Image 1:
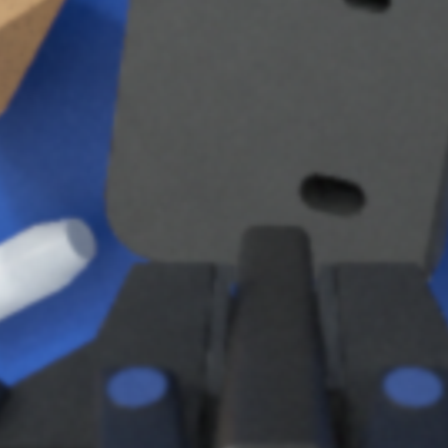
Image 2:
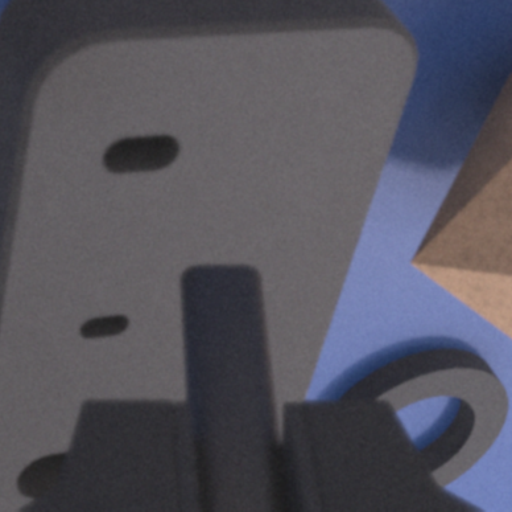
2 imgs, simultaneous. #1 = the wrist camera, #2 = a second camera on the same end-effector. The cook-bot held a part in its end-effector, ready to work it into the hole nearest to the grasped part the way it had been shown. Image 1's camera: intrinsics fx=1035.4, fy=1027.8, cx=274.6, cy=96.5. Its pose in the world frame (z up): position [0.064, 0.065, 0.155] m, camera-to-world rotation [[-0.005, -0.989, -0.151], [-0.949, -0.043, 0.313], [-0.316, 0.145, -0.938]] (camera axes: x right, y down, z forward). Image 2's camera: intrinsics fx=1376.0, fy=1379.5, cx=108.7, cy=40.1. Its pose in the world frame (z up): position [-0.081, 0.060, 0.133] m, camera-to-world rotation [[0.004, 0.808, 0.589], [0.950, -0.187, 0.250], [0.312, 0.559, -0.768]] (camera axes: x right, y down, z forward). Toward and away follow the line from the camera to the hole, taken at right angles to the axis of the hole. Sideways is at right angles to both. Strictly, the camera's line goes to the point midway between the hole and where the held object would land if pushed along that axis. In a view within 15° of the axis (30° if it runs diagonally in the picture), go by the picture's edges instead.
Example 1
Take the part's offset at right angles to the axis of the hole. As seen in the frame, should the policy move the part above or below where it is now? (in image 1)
Above

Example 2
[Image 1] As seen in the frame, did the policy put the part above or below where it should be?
Below

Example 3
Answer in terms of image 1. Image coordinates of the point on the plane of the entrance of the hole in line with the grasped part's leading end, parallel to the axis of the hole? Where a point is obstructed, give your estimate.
[324, 199]

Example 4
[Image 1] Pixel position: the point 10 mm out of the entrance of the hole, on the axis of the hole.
[312, 212]

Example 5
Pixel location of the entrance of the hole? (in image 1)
[332, 195]

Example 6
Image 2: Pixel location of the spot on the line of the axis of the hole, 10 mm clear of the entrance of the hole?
[170, 208]

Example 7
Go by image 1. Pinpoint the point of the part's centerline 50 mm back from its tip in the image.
[275, 428]

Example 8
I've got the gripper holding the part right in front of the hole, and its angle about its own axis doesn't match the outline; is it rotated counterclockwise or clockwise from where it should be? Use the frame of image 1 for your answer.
It's rotated 9° counterclockwise from where it should be.

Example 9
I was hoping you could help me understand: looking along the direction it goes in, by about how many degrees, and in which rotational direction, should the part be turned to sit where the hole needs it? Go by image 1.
9° clockwise

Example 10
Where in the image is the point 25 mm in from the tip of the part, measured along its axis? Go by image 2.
[237, 474]

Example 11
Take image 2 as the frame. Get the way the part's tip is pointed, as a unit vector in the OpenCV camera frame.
[0.00, -0.59, 0.80]

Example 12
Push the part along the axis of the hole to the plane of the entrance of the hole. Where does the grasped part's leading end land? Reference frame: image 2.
[150, 148]

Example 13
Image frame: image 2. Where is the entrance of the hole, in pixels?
[141, 154]

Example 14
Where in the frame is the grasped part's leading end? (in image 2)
[220, 277]

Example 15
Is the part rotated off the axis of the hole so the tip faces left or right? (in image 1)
Left

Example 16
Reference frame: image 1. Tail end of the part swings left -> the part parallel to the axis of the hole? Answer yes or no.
Yes

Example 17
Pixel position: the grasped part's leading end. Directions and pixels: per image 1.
[275, 242]

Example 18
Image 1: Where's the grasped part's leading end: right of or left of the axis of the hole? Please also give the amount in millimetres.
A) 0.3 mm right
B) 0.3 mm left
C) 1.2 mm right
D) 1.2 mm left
D

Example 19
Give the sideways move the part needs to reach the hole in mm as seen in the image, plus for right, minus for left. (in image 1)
+1.2 mm
